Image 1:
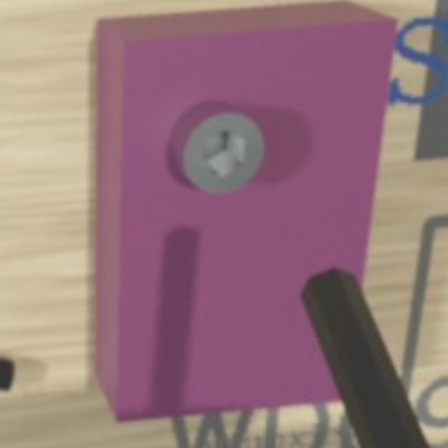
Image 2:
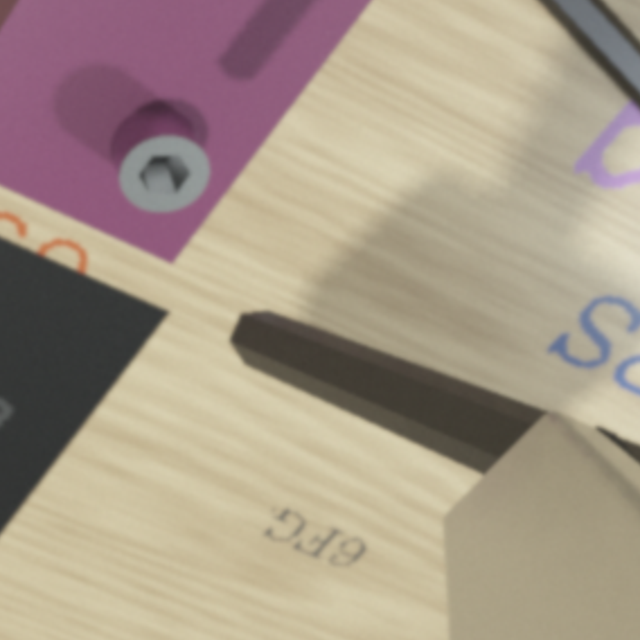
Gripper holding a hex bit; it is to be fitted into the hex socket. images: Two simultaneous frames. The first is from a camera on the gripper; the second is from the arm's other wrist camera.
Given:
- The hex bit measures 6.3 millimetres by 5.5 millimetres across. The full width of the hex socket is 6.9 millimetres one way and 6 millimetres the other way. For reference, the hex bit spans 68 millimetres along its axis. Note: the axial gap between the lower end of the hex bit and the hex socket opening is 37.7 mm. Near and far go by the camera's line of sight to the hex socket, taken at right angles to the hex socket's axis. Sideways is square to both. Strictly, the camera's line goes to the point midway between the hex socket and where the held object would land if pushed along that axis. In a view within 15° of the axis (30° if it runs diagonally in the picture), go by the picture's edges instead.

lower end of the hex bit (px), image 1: (325, 282)
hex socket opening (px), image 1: (223, 153)
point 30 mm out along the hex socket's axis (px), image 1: (303, 225)
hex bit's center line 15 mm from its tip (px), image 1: (371, 393)
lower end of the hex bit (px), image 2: (254, 336)
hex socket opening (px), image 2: (164, 174)
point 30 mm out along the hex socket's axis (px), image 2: (216, 317)
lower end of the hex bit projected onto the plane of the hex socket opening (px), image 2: (181, 151)
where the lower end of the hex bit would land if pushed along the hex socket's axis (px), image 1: (221, 180)
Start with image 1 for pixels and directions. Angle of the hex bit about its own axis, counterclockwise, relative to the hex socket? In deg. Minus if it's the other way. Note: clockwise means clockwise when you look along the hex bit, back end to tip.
-1
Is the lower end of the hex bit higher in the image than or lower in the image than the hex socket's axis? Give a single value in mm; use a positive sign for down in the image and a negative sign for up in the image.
4.0
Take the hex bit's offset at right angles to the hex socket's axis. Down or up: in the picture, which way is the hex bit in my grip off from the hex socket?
down
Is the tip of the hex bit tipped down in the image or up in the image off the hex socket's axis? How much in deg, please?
up, 29°
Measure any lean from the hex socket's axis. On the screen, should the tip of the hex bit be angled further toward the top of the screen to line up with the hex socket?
No
